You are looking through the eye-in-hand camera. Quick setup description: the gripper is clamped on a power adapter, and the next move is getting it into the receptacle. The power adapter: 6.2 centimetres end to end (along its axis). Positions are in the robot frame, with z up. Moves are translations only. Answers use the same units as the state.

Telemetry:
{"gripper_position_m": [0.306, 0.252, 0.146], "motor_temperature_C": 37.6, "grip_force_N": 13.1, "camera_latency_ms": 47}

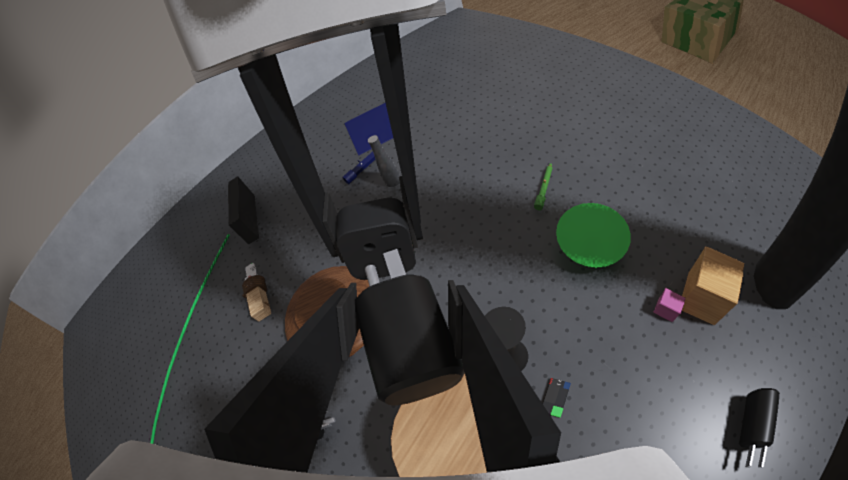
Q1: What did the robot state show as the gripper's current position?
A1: [0.306, 0.252, 0.146]
